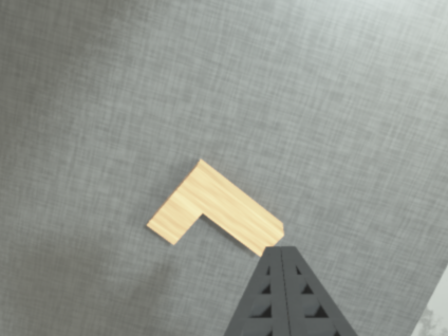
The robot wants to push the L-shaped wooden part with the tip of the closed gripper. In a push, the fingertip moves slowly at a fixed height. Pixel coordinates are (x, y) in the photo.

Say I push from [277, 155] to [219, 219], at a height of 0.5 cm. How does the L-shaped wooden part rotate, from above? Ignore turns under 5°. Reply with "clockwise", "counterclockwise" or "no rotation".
clockwise
